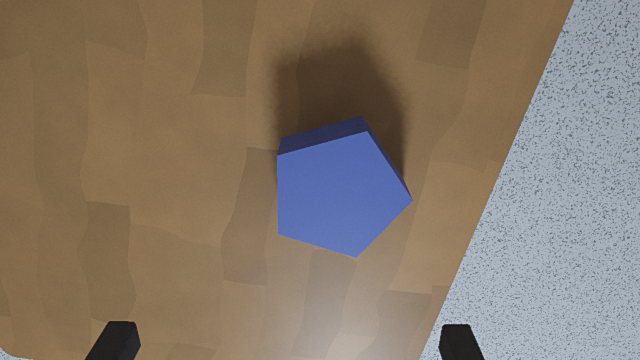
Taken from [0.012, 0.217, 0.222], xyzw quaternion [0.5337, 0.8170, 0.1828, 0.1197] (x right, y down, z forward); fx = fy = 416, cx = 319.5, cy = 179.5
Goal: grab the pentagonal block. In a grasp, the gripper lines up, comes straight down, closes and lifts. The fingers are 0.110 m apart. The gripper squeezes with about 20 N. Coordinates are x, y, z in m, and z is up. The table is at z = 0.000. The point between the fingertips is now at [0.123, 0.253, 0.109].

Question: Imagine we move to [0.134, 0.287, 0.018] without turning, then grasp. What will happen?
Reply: It slips out as the fingers close.

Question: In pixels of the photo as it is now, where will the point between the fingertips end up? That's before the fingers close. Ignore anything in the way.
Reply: [345, 247]

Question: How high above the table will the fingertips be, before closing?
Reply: 0.018 m
